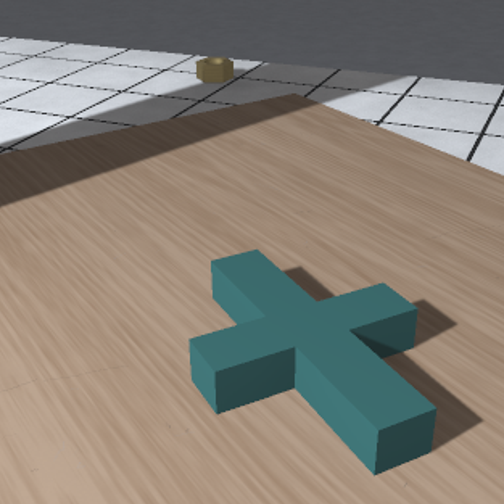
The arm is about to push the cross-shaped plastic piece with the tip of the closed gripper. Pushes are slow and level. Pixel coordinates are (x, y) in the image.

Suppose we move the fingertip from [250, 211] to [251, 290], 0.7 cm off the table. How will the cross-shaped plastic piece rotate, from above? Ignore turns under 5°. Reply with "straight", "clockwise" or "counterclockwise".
counterclockwise
